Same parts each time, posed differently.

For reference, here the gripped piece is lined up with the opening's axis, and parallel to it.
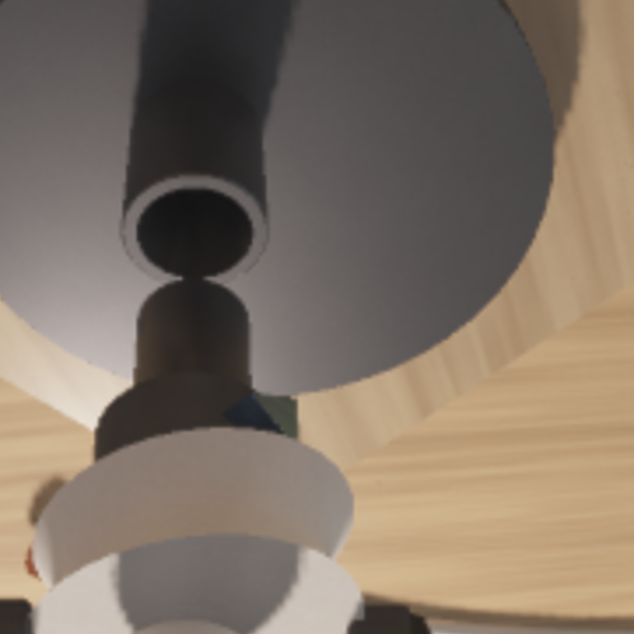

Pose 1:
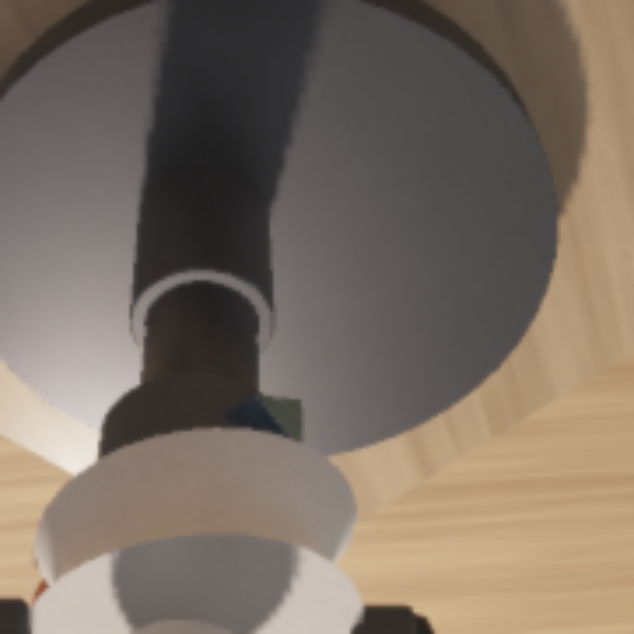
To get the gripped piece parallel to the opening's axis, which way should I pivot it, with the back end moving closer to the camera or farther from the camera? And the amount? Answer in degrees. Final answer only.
Farther, 0.3°

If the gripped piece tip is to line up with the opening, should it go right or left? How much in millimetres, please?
0.0 mm

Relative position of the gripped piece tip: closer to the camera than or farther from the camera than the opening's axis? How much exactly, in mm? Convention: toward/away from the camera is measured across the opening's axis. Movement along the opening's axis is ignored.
Closer, 11.1 mm
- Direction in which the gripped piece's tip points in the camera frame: [0.06, -0.79, 0.61]

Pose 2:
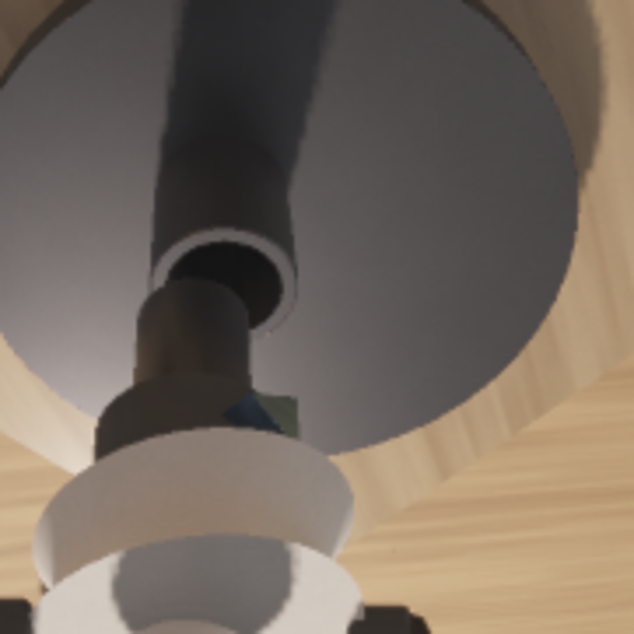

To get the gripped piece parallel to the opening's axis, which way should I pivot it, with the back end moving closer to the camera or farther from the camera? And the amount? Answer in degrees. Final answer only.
Closer, 3.9°

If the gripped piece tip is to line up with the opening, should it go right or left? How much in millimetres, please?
Right, 4.3 mm

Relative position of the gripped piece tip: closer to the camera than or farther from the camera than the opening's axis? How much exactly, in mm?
Closer, 4.0 mm
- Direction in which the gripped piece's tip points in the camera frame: [0.03, -0.79, 0.61]

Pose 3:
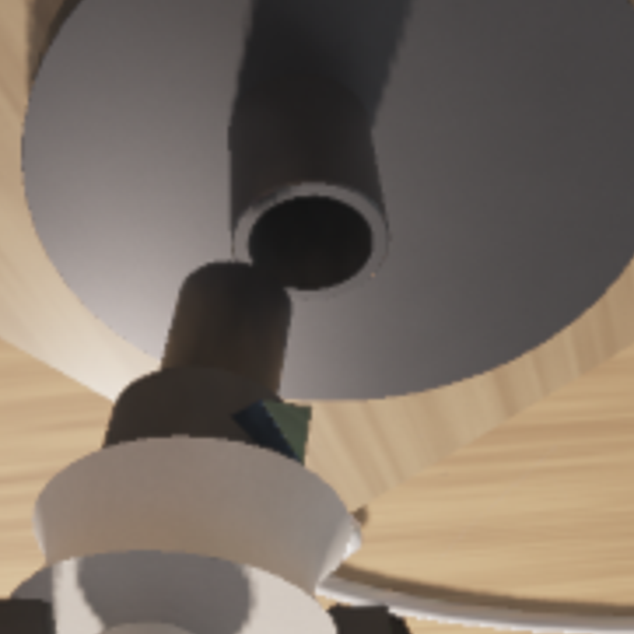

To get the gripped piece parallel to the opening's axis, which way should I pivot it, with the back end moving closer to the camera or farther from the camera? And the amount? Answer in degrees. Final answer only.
Closer, 1.8°

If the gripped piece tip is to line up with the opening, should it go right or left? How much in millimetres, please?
Right, 10.3 mm

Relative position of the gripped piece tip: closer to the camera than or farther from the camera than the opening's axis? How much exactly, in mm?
Farther, 1.5 mm
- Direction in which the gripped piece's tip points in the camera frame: [0.19, -0.83, 0.52]
